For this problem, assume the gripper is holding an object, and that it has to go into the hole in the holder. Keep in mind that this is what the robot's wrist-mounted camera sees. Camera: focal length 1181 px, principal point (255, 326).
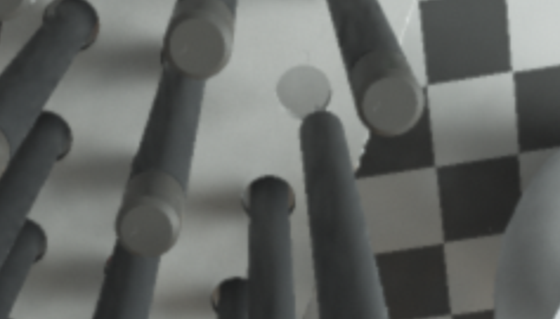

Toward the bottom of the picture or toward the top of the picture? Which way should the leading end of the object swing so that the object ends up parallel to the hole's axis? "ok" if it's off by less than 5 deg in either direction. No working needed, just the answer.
ok
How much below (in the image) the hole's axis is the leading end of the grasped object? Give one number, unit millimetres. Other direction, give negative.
1.2
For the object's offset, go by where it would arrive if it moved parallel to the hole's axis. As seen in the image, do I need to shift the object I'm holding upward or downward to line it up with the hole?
upward
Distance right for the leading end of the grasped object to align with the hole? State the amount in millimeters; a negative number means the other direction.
-2.8
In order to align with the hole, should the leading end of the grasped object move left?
Yes
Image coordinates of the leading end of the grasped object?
(317, 107)
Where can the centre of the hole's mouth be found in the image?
(303, 92)
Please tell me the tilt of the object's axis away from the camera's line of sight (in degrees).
15.2 deg
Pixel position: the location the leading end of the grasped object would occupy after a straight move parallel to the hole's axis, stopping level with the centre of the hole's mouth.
(315, 97)
